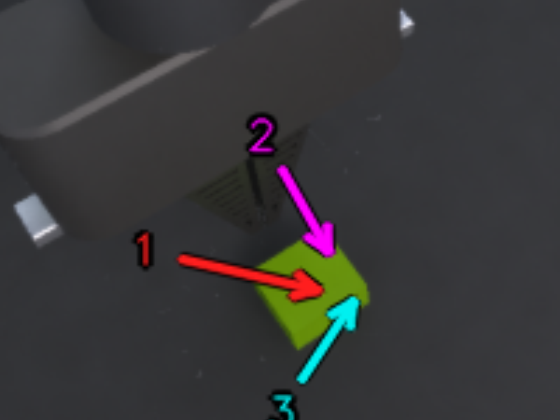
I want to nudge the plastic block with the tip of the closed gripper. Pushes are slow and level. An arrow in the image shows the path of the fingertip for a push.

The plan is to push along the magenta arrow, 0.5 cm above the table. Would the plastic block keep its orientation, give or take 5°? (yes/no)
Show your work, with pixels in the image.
The push goes from (282, 169) to (328, 251).
In the image, it goes mostly down.
The center of mass is at (310, 287).
The push's line passes right of the center of mass.
Pushing down, right of the center of mass, turns it clockwise.
Answer: no
